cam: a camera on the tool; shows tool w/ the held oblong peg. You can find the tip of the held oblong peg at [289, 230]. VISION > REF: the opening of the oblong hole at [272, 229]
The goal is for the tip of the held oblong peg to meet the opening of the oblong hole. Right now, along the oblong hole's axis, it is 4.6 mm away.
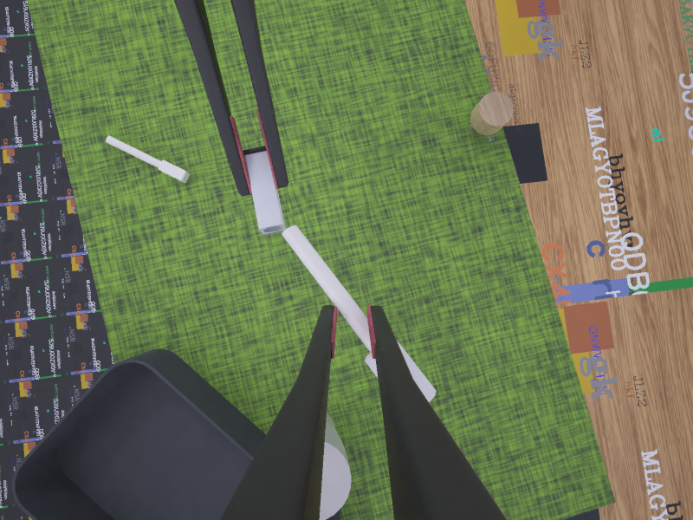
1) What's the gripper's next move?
Tilt the held oblong peg's back end 24° to the left, pivoting on its tip. Roll it 30° anticlockwise, as seen from its back end. Move the held oblong peg 6.5 mm to the left and 8.0 mm further from the camera. Then slide it straight in.

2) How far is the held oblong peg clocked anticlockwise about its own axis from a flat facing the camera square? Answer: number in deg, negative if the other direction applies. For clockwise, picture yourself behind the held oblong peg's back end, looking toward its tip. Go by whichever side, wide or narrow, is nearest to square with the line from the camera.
-35

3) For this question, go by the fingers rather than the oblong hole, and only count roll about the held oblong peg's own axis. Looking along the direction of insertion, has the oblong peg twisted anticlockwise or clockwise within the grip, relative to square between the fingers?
clockwise

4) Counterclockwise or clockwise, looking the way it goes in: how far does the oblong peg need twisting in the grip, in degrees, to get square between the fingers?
counterclockwise, 31 degrees

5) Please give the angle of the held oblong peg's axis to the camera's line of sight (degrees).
70°

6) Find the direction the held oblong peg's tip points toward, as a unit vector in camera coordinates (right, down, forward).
[-0.61, -0.78, 0.17]

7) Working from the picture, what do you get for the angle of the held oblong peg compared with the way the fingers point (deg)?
69°

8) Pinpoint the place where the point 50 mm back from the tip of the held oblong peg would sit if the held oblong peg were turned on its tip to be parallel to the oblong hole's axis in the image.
[315, 354]

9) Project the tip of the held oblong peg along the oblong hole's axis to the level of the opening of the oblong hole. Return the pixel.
[286, 219]
